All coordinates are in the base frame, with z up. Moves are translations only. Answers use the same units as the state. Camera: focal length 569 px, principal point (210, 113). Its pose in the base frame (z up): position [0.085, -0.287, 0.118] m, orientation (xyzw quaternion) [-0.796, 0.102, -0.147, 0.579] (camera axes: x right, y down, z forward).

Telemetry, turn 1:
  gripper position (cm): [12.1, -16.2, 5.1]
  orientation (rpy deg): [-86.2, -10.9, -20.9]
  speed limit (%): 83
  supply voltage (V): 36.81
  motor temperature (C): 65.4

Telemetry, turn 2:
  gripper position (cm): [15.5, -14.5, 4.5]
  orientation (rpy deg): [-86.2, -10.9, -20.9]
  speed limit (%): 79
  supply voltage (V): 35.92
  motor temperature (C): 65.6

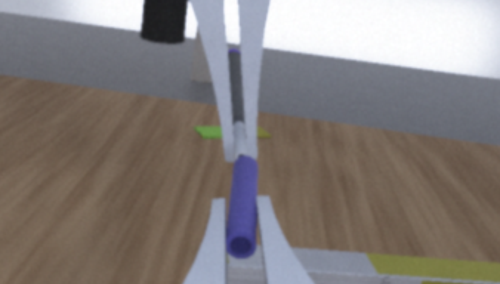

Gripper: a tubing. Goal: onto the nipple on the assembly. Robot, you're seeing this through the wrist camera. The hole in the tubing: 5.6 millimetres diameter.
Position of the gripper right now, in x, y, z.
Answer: [15.5, -14.5, 4.5]
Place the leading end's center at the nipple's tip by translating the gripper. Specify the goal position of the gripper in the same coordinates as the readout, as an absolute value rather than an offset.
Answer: [15.8, -13.3, 4.4]
